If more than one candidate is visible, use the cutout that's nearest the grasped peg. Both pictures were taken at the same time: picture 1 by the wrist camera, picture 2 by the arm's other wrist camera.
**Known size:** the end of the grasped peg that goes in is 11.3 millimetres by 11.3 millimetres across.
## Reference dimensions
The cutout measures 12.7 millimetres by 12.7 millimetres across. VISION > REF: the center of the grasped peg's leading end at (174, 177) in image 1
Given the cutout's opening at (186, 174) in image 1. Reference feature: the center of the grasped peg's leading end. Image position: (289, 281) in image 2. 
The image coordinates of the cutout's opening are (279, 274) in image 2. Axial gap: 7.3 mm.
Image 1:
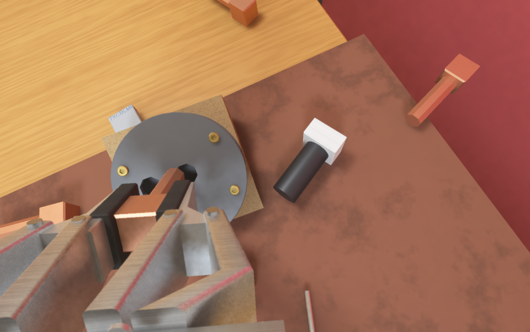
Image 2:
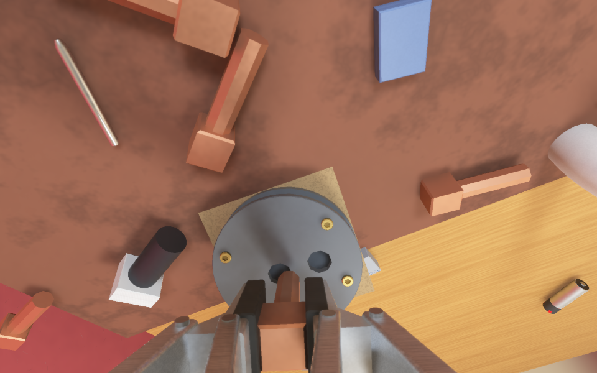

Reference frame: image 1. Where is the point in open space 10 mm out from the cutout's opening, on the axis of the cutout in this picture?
(183, 177)

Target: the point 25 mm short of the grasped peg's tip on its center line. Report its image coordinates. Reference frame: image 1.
(164, 194)

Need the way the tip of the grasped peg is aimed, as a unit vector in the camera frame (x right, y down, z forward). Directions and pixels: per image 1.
[-0.07, -0.32, 0.94]

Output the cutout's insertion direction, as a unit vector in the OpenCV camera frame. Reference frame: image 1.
[-0.09, -0.17, 0.98]

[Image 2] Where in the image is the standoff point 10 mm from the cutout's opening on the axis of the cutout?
(278, 283)

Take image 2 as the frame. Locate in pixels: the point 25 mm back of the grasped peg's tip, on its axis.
(287, 301)

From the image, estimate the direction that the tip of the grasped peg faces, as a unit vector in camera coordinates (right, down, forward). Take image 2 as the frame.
[0.01, -0.09, 1.00]

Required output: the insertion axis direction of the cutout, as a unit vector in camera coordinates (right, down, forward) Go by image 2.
[0.02, -0.25, 0.97]

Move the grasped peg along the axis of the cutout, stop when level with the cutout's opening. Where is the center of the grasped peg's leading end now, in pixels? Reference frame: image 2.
(289, 274)

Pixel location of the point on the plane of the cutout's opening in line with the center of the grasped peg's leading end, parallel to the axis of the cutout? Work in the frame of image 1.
(177, 174)

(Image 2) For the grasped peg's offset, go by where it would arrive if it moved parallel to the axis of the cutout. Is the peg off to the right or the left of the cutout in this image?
The right

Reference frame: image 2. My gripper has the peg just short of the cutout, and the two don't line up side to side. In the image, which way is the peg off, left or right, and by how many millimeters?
Right, 5.5 mm

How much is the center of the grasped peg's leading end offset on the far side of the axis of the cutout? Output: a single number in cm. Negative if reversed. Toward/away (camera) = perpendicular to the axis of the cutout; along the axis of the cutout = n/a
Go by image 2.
-0.07

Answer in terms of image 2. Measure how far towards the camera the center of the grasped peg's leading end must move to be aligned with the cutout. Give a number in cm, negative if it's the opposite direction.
-0.07

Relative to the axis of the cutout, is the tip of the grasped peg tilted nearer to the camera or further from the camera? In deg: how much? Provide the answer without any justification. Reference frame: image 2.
9.3° further

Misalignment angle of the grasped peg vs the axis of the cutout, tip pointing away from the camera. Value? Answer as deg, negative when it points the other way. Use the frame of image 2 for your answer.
+9.3

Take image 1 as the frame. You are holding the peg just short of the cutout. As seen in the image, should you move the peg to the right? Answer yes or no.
Yes

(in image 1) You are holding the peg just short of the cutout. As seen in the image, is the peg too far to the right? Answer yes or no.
No
